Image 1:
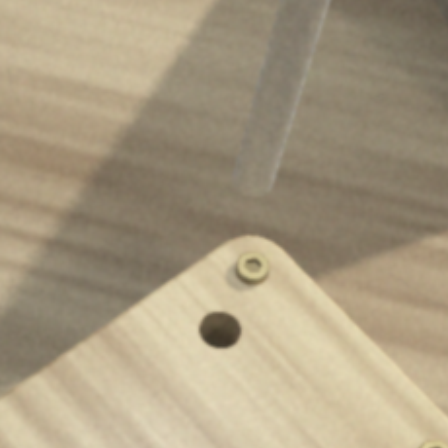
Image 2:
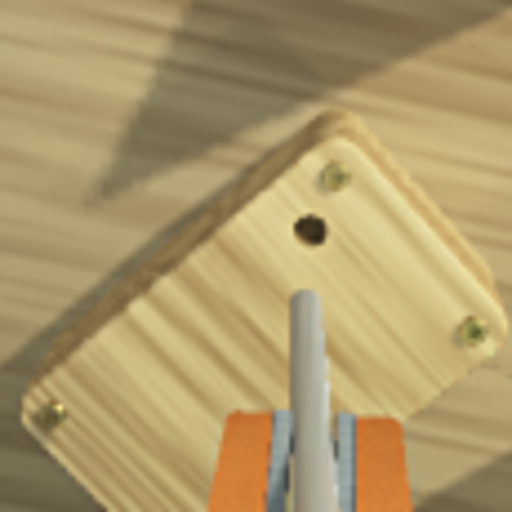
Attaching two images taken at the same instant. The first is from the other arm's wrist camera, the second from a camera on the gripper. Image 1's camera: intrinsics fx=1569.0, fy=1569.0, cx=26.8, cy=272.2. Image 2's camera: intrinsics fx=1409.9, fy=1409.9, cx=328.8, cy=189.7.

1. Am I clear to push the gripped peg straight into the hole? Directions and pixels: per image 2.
Not yet. Swing the gripped peg's rear end 2.3° left, pivoting on its leading end. Then slide it straight in.
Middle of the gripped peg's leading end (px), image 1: (252, 181)
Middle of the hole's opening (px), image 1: (220, 330)
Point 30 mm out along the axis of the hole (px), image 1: (247, 201)
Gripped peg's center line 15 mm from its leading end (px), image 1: (276, 98)
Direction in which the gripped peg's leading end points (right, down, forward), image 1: [-0.03, 0.50, 0.87]
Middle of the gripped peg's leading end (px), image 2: (304, 304)
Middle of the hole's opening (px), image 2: (310, 231)
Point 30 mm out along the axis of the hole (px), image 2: (305, 291)
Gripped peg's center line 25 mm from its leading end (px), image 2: (308, 374)
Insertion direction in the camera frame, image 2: [0.01, -0.24, 0.97]
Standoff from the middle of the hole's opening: 34 mm
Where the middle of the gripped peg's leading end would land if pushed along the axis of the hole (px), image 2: (310, 233)
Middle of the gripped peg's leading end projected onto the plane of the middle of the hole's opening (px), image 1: (219, 331)
